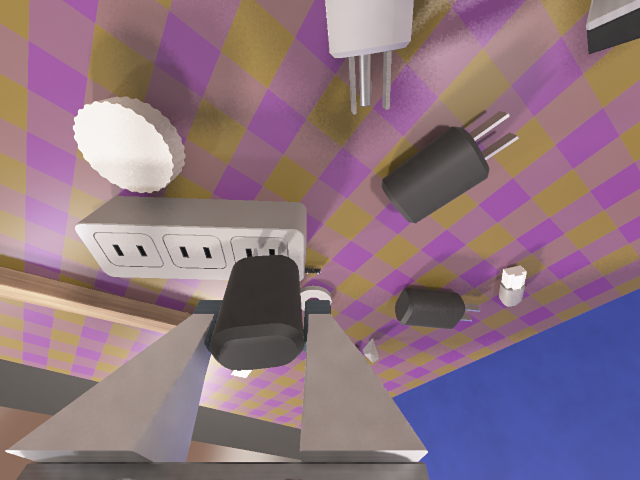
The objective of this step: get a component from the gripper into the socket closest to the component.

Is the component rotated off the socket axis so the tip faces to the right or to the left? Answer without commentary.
Left
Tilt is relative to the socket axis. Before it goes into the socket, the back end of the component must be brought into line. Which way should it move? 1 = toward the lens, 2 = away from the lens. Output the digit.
2
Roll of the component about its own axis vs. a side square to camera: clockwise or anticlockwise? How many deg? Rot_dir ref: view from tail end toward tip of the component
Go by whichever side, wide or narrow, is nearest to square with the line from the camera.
Anticlockwise, 11 degrees
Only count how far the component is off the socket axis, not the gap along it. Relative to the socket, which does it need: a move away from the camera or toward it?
away
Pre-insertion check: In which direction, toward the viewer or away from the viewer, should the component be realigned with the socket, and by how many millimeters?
Away from the viewer, 4 mm
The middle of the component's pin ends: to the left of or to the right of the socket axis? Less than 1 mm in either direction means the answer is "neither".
Right
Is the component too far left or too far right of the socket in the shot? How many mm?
Right, 4 mm
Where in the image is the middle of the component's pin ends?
(268, 252)
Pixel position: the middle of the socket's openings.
(260, 254)
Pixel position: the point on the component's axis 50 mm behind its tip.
(260, 326)
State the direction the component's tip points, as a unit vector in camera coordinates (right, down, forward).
[-0.12, -0.52, 0.85]
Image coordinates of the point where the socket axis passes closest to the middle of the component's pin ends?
(260, 255)
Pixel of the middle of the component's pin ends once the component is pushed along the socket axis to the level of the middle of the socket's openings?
(268, 250)
